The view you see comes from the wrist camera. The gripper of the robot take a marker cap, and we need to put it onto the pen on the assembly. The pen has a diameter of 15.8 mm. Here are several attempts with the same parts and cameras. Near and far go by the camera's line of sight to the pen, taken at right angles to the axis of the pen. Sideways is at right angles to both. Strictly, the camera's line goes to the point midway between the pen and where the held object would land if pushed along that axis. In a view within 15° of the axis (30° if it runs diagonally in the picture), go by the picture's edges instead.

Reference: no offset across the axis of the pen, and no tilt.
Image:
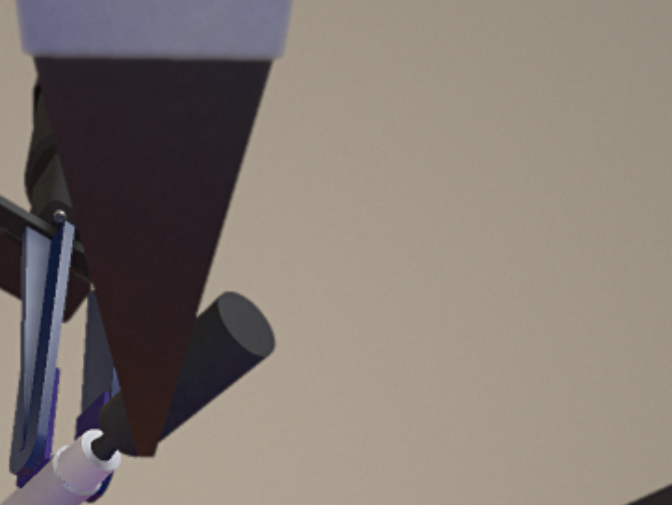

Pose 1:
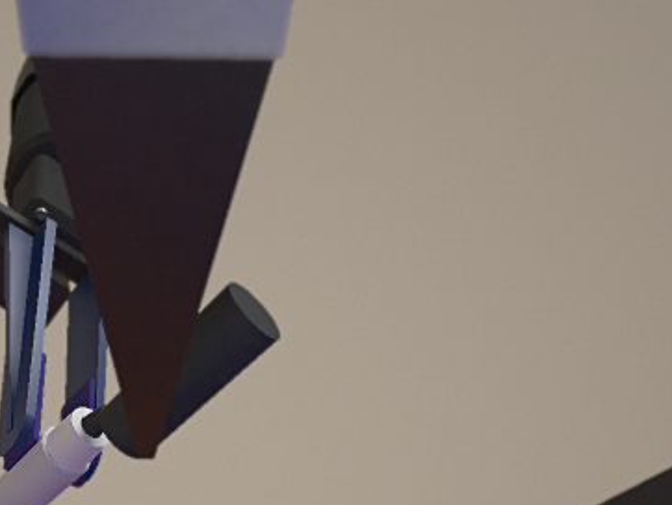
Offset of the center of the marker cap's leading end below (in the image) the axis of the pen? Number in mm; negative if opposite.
+7.9
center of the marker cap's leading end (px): (123, 433)
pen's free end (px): (108, 411)
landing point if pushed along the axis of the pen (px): (117, 438)

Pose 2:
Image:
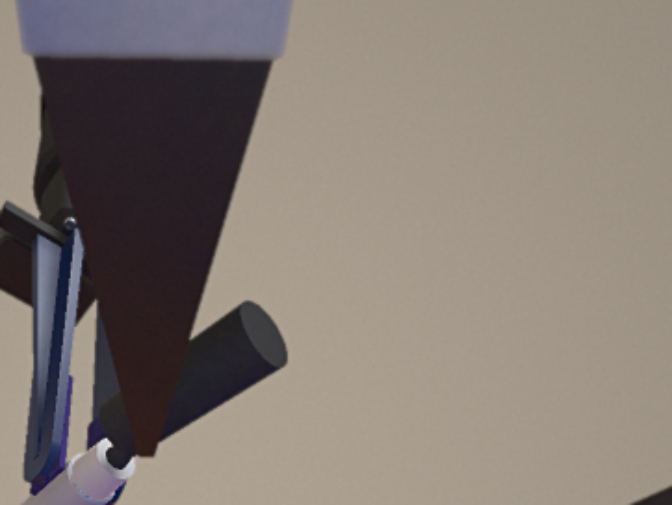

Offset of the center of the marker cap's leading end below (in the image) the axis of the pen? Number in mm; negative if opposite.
-5.7
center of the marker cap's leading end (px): (122, 427)
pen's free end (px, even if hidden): (133, 444)
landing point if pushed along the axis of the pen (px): (116, 433)

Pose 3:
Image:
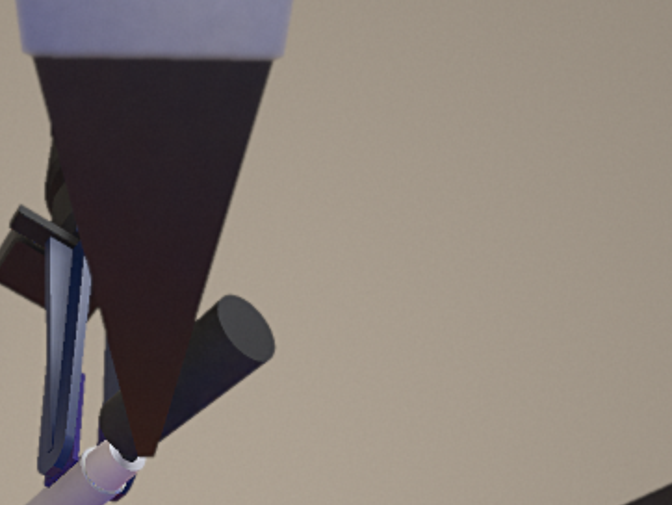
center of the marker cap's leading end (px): (125, 428)
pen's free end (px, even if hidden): (143, 437)
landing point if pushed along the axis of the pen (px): (112, 439)

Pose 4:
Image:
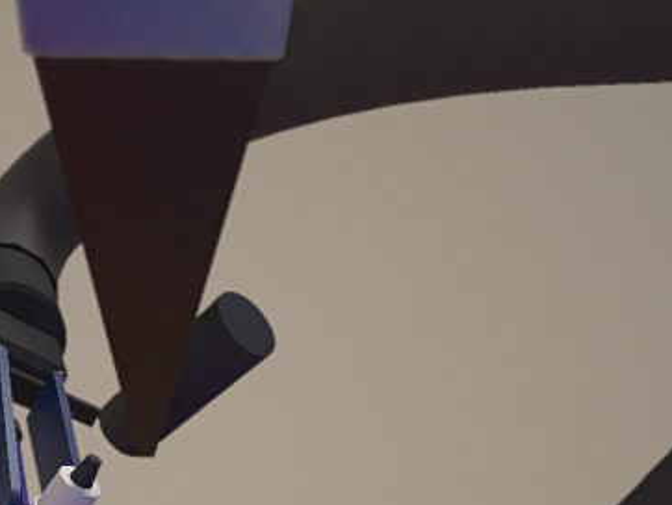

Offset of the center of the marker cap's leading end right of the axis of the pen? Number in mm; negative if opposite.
+2.6
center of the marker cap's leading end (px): (125, 429)
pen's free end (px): (95, 458)
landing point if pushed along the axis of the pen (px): (103, 462)
